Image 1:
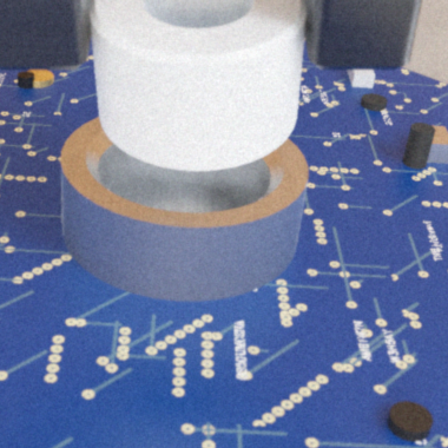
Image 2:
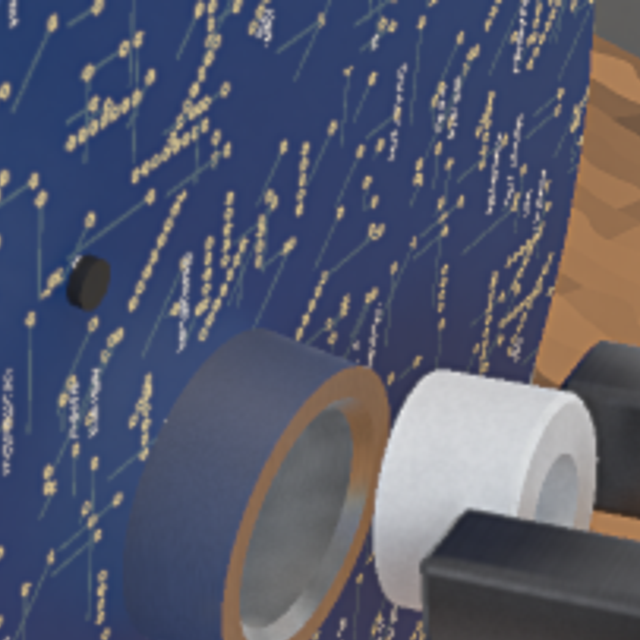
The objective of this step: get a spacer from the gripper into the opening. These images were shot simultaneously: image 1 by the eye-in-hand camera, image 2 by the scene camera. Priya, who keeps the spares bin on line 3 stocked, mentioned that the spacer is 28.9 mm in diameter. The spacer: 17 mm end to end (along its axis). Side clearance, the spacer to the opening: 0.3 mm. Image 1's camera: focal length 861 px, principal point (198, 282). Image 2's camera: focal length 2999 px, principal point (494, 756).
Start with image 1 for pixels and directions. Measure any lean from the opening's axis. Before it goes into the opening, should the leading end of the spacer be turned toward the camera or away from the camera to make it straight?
toward

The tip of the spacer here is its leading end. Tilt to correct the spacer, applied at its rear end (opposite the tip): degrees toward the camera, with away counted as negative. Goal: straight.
-9°

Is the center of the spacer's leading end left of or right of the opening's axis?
right

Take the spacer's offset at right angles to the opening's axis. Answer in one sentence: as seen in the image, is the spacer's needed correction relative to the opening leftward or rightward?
Its needed correction is leftward.

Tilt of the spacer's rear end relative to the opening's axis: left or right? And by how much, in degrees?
left, 4 deg

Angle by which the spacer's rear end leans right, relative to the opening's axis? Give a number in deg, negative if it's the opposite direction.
-4

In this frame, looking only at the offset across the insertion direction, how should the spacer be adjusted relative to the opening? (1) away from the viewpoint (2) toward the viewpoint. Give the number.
1

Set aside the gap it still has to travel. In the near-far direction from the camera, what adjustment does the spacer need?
Move it farther from the camera.
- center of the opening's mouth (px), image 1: (185, 159)
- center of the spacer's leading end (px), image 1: (198, 108)
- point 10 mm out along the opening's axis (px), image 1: (189, 104)
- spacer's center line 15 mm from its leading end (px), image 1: (198, 14)
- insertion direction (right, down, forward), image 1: [-0.07, 0.80, 0.60]
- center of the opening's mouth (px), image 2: (308, 524)
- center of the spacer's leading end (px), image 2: (423, 488)
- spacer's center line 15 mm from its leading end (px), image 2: (538, 511)
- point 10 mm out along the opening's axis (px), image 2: (378, 553)
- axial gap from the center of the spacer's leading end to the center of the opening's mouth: 15.4 mm
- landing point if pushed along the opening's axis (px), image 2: (312, 445)
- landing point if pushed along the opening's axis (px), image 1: (190, 198)

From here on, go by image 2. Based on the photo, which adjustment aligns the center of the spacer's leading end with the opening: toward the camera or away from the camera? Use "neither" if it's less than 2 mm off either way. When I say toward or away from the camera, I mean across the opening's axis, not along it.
away

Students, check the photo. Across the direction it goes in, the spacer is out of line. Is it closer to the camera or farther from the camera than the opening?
Closer
